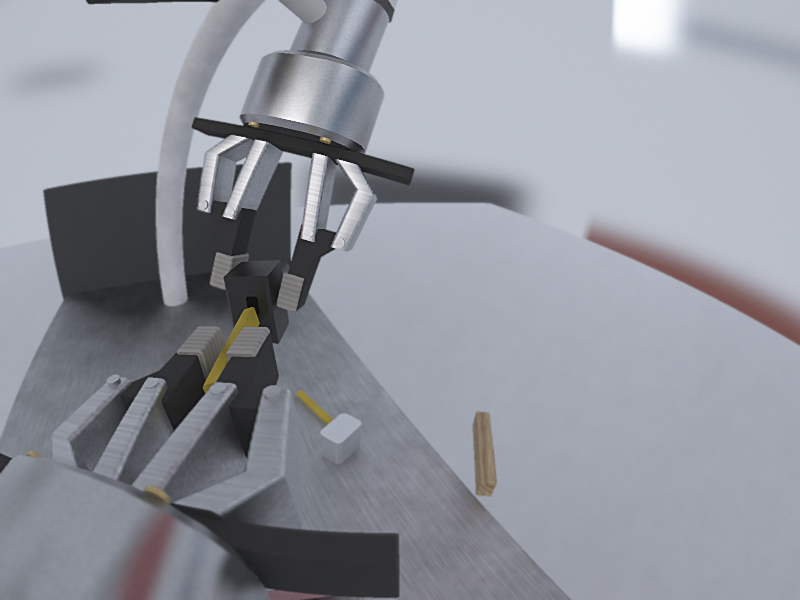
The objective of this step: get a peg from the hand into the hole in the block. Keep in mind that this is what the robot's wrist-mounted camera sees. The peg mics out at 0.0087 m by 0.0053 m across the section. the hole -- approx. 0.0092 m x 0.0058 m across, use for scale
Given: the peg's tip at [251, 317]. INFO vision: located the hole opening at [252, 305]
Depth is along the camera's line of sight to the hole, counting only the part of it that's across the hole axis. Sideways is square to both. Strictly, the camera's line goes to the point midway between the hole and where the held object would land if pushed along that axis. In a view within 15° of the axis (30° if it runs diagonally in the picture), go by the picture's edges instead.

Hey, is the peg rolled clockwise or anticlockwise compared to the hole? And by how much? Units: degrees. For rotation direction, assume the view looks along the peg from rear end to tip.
anticlockwise, 11°
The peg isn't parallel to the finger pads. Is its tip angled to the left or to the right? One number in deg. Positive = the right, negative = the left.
-11
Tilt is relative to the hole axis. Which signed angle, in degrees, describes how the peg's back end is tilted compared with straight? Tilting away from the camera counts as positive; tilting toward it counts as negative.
-12°
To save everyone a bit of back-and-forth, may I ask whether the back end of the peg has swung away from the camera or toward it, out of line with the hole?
Toward
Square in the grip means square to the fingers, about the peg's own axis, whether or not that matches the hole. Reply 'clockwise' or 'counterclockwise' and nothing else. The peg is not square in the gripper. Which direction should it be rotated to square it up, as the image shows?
clockwise
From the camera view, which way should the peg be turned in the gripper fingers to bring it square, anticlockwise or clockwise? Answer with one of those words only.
clockwise
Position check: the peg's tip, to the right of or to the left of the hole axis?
right
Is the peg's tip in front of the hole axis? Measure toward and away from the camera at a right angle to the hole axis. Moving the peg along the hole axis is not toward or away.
no
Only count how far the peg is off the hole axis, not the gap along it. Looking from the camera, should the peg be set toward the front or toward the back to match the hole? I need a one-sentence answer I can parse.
It should be set toward the front.
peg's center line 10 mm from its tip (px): [247, 324]
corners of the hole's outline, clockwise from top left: [245, 296], [257, 296], [260, 314], [248, 314]
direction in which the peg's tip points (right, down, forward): [-0.19, -0.30, 0.94]
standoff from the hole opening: 3 mm
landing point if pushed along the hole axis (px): [253, 313]
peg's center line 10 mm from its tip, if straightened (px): [244, 327]
